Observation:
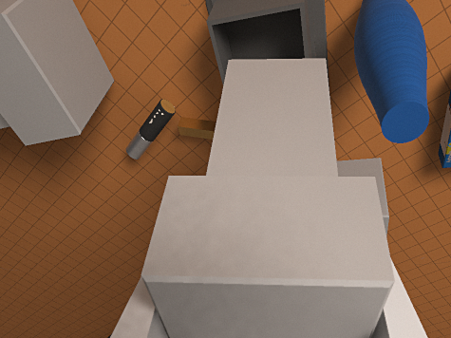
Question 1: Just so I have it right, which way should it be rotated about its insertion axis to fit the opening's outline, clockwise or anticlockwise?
Anticlockwise

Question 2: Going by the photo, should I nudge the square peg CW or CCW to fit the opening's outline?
Nudge it 10° CCW.

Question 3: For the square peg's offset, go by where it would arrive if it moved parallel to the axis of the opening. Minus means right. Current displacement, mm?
-9.0 mm

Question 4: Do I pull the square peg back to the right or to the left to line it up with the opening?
left

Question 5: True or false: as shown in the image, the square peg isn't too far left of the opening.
True

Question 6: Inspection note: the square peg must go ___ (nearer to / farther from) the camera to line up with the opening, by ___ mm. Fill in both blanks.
Nearer to, 4.1 mm

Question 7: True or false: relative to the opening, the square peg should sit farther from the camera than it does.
False

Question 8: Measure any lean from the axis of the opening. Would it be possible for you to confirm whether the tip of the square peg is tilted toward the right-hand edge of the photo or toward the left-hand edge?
It is tilted toward the left-hand edge.
